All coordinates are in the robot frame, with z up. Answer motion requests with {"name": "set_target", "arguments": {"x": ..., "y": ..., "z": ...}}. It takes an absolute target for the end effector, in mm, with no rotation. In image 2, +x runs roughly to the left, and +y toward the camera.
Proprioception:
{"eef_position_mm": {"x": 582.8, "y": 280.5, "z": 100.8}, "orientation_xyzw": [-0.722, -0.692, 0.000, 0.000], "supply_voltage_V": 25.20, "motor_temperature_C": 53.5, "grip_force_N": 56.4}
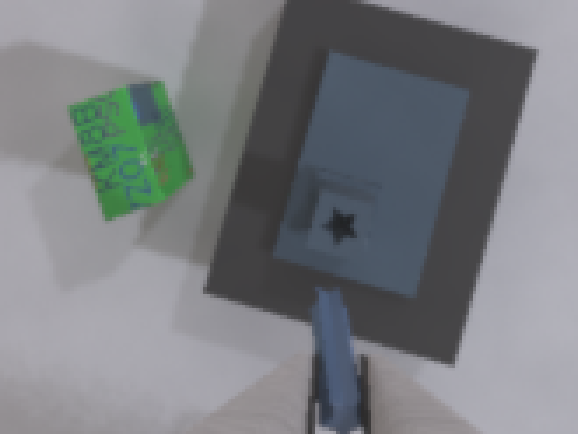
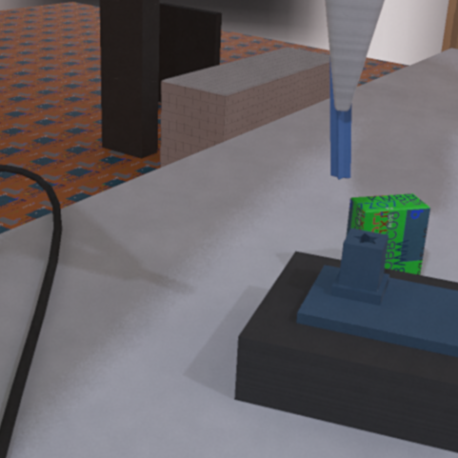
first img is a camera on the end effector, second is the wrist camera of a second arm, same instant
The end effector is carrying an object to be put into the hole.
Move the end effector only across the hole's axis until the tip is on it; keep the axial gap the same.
{"name": "set_target", "arguments": {"x": 571.6, "y": 283.4, "z": 100.8}}
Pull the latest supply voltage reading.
25.20 V
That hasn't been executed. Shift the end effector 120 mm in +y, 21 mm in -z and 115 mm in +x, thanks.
{"name": "set_target", "arguments": {"x": 697.8, "y": 400.5, "z": 79.8}}
